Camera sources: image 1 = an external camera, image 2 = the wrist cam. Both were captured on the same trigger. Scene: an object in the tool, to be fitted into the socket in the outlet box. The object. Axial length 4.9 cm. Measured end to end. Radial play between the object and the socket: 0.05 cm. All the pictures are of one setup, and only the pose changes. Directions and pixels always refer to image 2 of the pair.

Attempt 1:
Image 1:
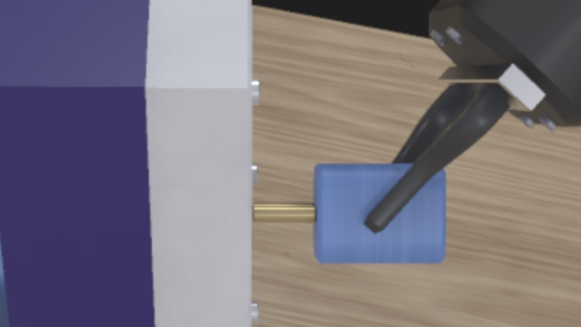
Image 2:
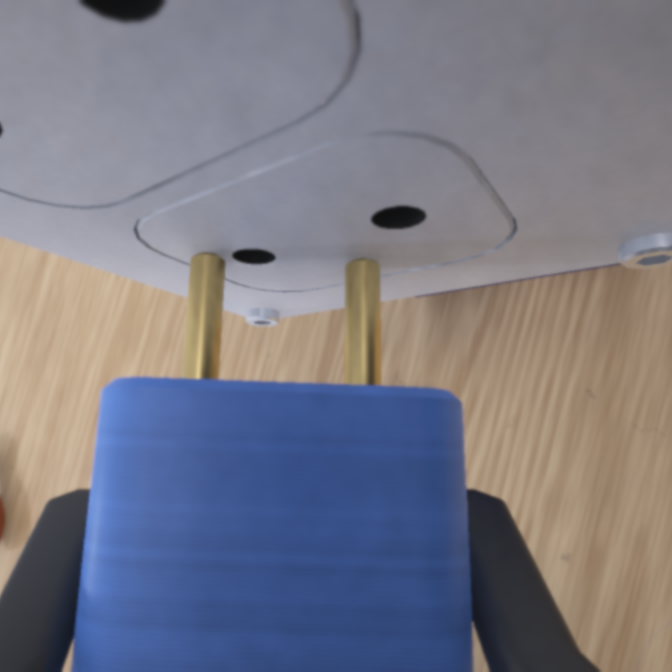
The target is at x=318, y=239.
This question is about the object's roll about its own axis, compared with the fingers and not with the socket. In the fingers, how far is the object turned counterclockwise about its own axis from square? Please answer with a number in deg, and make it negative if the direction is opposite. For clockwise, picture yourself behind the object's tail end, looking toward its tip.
-1

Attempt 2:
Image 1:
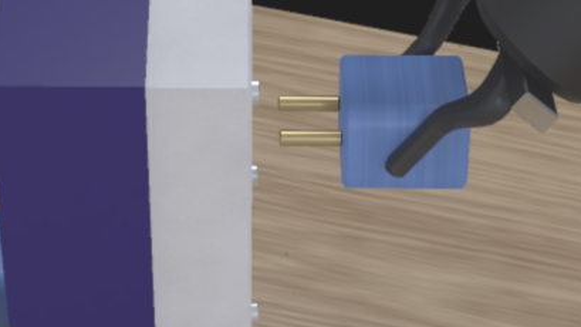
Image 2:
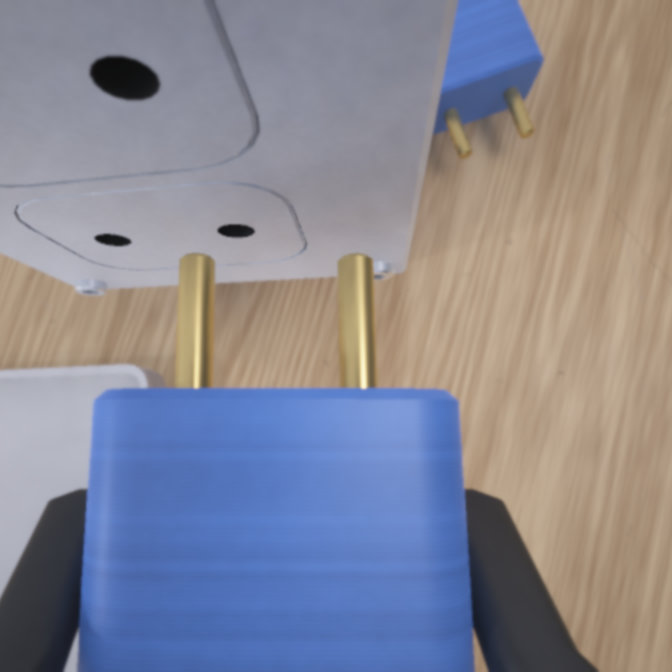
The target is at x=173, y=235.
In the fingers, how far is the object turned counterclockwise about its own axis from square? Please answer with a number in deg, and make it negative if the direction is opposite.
0

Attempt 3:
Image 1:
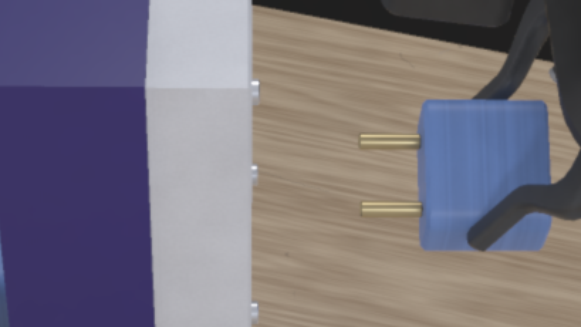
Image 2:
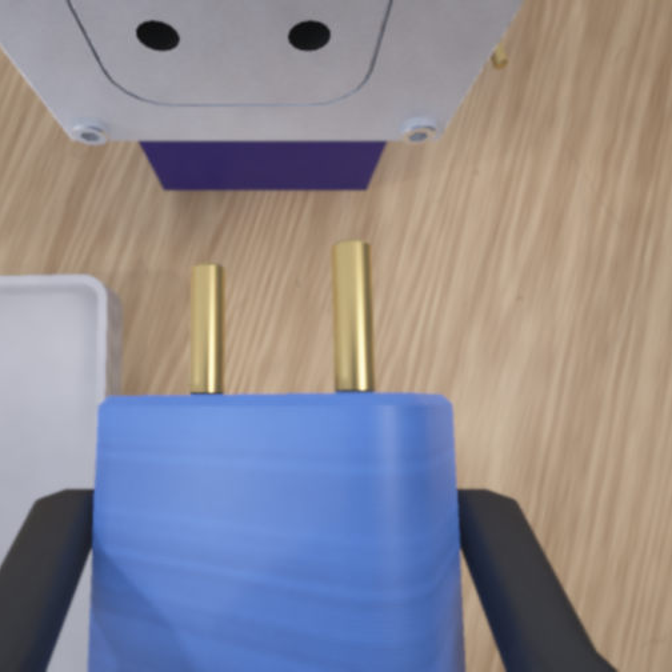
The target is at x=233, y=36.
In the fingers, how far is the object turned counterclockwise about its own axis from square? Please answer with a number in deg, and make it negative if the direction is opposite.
28

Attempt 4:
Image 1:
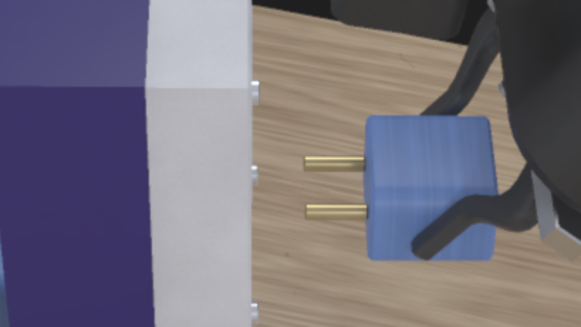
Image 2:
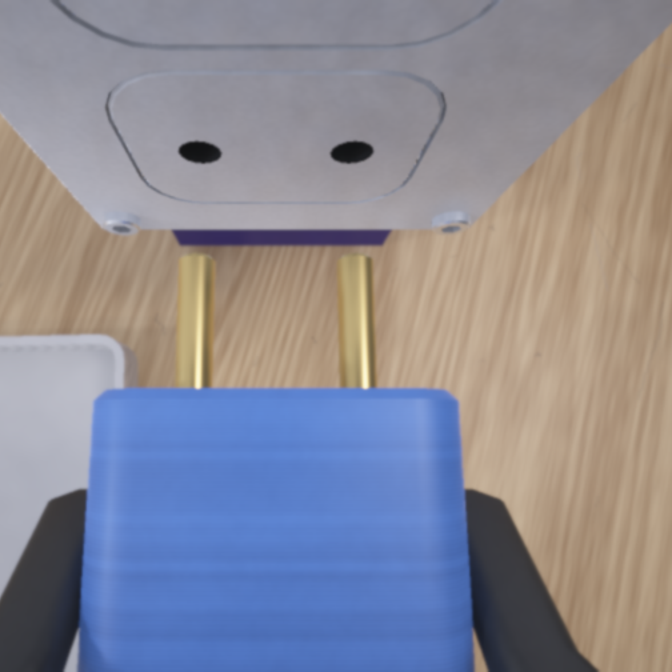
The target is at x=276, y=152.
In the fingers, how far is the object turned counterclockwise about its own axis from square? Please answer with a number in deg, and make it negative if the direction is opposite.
0
